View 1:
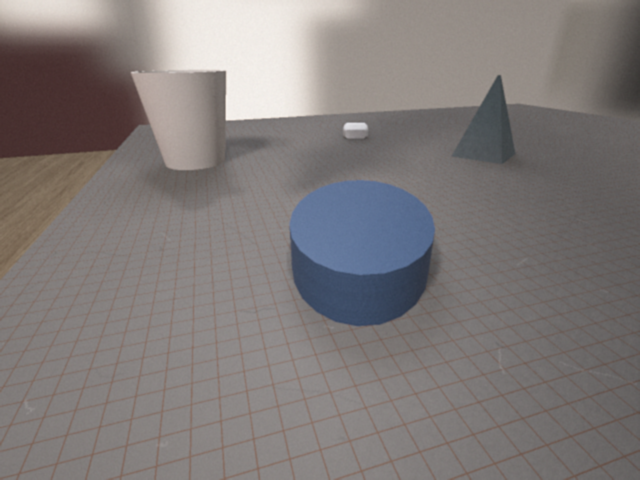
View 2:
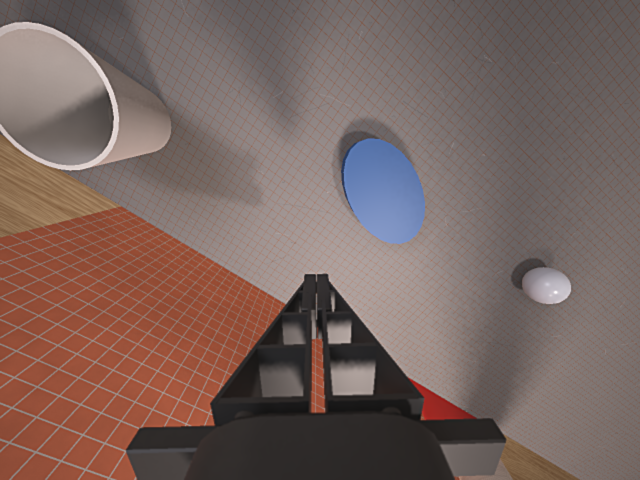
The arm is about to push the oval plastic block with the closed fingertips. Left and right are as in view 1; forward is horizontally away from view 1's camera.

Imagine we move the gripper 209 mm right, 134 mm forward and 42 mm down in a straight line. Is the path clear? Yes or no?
Yes
